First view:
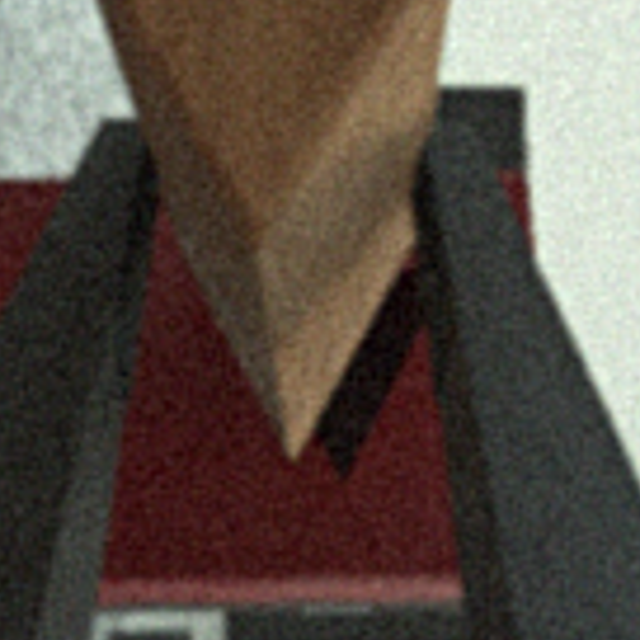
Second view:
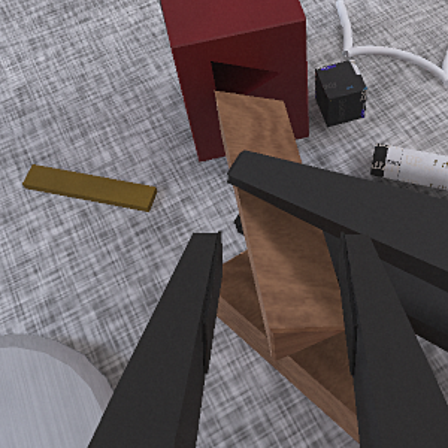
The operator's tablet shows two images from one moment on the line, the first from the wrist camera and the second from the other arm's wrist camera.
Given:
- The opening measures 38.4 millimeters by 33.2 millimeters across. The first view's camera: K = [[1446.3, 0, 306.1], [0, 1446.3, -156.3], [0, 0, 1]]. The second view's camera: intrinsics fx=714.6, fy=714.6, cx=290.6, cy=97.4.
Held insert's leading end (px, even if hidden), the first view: (294, 313)
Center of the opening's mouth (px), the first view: (339, 337)
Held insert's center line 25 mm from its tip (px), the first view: (290, 272)
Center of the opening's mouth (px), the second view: (237, 82)
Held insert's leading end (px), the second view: (239, 108)
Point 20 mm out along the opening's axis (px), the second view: (246, 113)
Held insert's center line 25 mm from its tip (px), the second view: (250, 149)
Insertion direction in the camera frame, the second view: [-0.25, -0.75, 0.61]
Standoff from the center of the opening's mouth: 10 mm
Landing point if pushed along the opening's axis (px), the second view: (235, 92)
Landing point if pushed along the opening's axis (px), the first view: (294, 326)
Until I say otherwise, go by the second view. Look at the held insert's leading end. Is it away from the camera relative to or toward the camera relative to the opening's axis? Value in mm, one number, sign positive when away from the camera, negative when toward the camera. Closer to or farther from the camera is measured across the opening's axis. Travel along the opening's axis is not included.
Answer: 7
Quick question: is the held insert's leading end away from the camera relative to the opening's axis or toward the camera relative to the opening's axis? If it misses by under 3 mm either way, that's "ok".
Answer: Away
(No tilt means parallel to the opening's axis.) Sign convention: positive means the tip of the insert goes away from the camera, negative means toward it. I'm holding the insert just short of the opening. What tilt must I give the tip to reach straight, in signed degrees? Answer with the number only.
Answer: 2
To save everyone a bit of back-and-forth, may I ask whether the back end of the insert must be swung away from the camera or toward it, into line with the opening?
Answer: Toward
